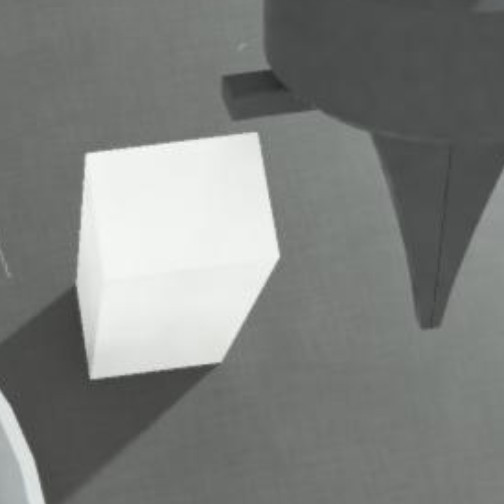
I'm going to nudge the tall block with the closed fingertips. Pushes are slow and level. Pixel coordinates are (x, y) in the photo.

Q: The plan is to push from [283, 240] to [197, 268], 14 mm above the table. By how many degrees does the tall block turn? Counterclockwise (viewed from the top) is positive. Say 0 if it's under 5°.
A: 8
